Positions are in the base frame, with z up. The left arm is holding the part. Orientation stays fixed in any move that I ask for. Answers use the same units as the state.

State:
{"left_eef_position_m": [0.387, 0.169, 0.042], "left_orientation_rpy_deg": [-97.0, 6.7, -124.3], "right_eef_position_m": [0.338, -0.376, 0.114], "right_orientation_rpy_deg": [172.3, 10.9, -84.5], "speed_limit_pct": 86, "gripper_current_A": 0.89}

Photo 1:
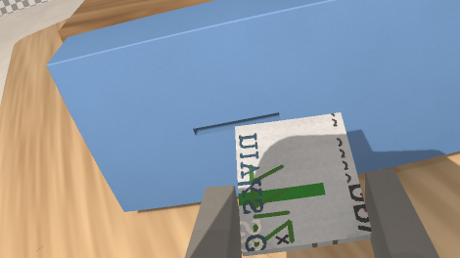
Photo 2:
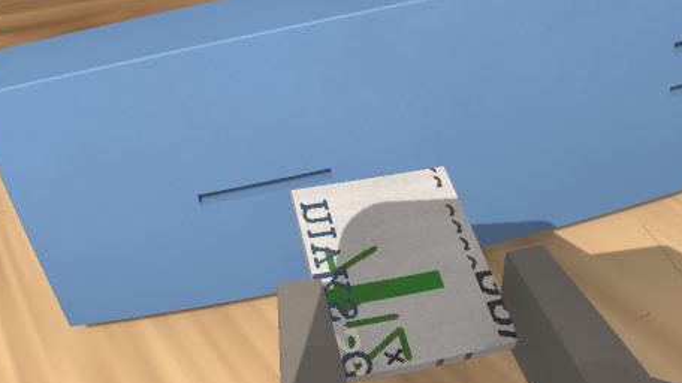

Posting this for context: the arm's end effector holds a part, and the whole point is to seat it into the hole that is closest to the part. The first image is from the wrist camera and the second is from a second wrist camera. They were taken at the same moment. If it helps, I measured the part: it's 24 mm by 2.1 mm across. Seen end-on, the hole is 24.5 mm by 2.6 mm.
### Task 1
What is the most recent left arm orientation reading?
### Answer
[-97.0, 6.7, -124.3]
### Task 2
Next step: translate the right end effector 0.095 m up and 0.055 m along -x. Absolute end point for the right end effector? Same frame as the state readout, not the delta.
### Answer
[0.283, -0.376, 0.209]
